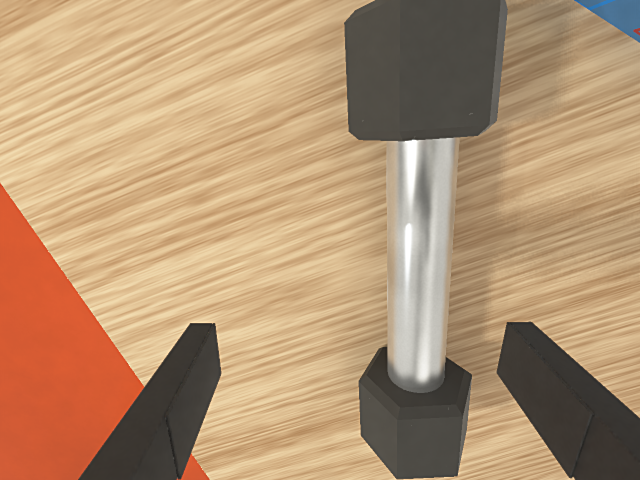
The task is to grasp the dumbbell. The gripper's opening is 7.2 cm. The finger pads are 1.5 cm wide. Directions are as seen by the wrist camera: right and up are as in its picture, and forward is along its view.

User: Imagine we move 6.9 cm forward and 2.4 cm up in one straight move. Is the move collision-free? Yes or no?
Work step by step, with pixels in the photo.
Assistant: Path of the gripper's tip: [359, 348] to [342, 247]
Height above the table: 7.1 cm to -0.2 cm
After 4.0 cm, a finger hits the dumbbell at [444, 296].
Answer: No

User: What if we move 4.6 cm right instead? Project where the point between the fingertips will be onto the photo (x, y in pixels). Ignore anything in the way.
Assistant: [539, 348]

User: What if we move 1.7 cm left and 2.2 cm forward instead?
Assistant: [298, 326]

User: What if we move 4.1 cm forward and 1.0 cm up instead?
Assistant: [347, 286]

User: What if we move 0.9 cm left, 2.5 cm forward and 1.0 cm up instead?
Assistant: [322, 294]
